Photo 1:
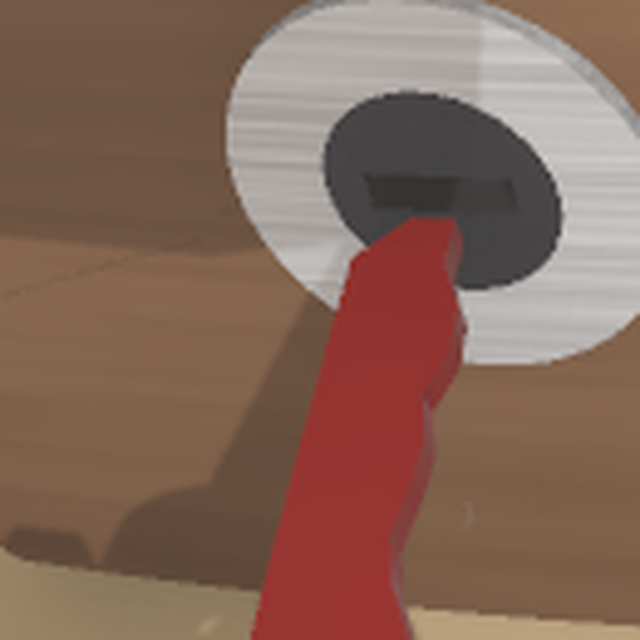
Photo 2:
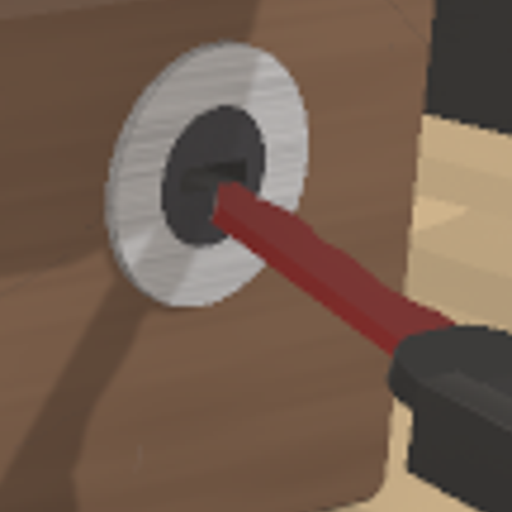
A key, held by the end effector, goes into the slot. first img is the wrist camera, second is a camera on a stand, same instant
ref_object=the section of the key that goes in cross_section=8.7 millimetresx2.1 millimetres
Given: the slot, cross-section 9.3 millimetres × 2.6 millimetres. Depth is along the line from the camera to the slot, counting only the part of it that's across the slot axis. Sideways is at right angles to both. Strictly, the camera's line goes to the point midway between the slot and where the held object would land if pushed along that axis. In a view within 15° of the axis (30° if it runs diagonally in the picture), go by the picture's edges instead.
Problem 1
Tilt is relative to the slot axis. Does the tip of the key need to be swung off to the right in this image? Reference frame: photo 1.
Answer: Yes.

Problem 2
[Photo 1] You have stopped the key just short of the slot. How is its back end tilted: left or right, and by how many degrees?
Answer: Right, 7.4°

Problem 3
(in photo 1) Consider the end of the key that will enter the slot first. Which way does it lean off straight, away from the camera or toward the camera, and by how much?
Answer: Toward the camera, 12.1°

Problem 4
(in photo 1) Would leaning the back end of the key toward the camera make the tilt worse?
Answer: No

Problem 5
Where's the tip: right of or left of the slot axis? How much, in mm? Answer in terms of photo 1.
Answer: Right, 0.6 mm

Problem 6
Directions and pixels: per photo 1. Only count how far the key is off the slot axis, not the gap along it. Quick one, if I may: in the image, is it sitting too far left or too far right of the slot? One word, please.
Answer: right

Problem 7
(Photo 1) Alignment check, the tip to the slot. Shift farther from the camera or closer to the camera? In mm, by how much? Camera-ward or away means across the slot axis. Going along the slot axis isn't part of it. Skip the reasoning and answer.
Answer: Closer, 1.0 mm
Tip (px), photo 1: [438, 229]
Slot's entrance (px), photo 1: [441, 194]
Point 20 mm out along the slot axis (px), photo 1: [335, 436]
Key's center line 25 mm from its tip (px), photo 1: [342, 616]
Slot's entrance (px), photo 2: [213, 176]
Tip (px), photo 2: [224, 192]
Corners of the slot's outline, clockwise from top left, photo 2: [181, 169], [247, 158], [244, 183], [179, 195]
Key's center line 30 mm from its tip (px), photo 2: [434, 347]
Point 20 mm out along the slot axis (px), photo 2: [359, 231]
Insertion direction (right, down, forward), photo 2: [-0.60, -0.19, 0.77]
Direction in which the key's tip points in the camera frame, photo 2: [-0.57, -0.43, 0.70]
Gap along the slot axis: 1.7 mm
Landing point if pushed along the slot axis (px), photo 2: [212, 188]
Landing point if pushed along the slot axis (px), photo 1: [446, 210]
